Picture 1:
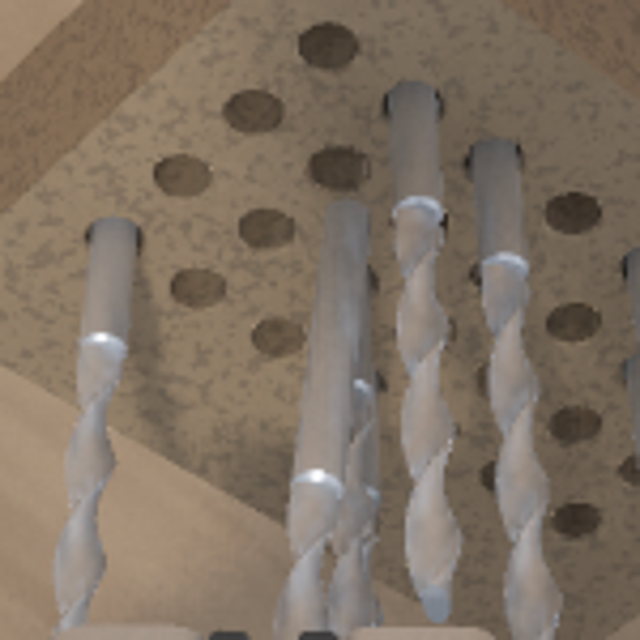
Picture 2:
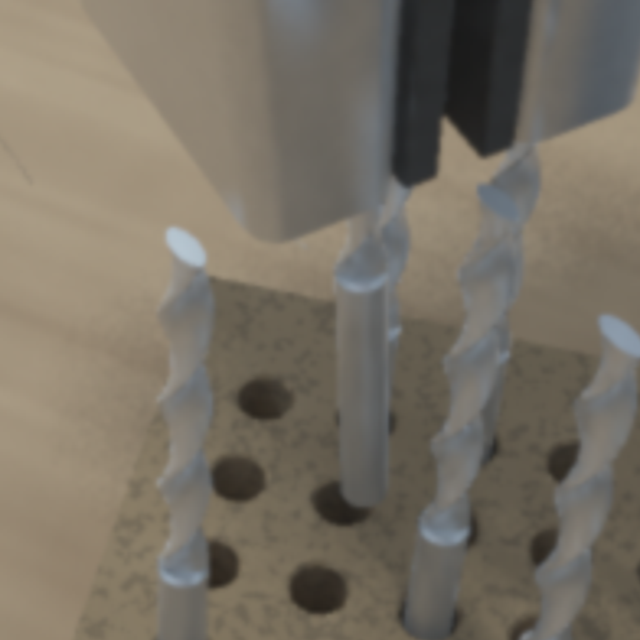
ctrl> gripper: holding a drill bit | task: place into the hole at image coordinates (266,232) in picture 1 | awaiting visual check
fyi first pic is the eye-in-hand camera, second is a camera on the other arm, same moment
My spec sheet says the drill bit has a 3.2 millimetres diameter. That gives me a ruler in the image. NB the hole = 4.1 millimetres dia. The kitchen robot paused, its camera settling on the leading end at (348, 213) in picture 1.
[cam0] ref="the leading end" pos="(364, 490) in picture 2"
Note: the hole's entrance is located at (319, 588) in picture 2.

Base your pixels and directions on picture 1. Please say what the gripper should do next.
Swing the drill bit's back end 5° right, pivoting on its leading end. Move the drill bit 6 mm left and 4 mm away from the camera. Then guide it straight in.
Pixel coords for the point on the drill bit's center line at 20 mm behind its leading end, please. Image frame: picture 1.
(323, 434)
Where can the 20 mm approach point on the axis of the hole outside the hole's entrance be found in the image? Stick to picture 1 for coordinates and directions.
(260, 448)
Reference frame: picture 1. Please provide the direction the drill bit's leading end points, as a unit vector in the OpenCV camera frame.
[0.07, -0.57, 0.82]
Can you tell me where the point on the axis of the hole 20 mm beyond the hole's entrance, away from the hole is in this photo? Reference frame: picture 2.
(335, 411)
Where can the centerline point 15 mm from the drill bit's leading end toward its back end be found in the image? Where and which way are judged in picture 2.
(362, 363)
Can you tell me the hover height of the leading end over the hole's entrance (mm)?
3
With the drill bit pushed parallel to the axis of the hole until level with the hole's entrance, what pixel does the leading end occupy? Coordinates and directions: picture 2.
(361, 512)
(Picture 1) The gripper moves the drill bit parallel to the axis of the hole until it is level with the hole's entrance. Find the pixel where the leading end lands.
(348, 186)
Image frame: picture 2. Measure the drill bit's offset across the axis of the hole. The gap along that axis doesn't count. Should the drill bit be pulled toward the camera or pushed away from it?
pulled
